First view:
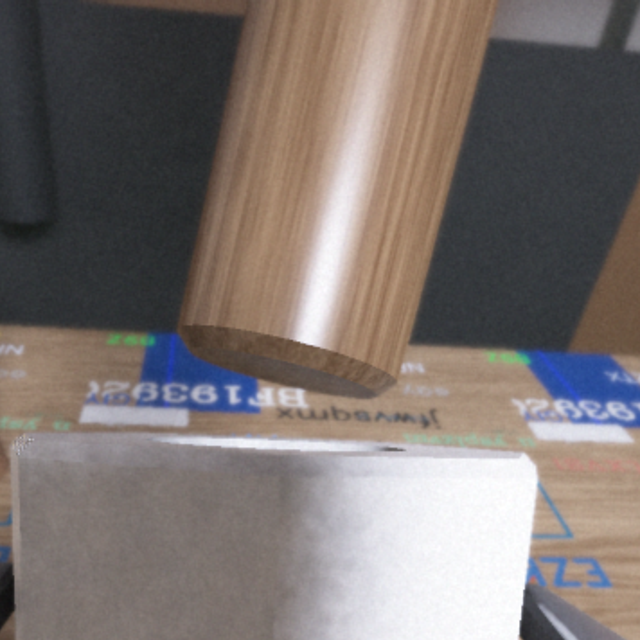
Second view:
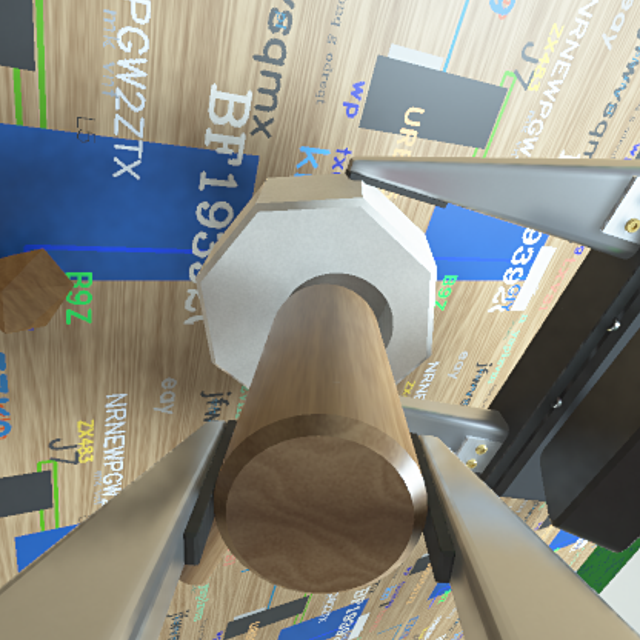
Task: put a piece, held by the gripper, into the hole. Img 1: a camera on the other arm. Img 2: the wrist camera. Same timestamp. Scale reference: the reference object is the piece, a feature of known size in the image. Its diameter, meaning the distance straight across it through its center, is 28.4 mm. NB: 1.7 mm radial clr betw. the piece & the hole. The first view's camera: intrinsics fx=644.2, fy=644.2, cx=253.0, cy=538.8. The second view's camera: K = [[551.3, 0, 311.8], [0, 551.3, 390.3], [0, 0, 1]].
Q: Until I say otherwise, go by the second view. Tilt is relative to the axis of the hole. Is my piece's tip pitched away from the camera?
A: Yes.
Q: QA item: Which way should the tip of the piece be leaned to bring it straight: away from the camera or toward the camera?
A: The tip should be leaned 11° toward the camera.
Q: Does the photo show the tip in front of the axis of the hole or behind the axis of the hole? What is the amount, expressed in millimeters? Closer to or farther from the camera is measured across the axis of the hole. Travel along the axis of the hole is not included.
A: In front, 1.6 mm
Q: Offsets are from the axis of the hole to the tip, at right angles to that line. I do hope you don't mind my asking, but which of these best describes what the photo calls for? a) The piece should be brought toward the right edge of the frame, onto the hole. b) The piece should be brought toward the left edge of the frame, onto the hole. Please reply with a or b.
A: a
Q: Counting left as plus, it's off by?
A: 3.0 mm
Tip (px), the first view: (283, 375)
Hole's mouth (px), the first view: (275, 443)
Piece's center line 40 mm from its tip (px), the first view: (363, 39)
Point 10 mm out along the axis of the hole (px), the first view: (279, 360)
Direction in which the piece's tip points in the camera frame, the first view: [-0.23, 0.96, 0.13]
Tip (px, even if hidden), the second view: (325, 335)
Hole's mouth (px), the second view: (336, 326)
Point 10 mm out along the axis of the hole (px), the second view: (335, 343)
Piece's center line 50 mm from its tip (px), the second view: (322, 415)
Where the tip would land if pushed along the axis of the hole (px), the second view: (325, 320)
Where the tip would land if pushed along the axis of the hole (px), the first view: (279, 443)
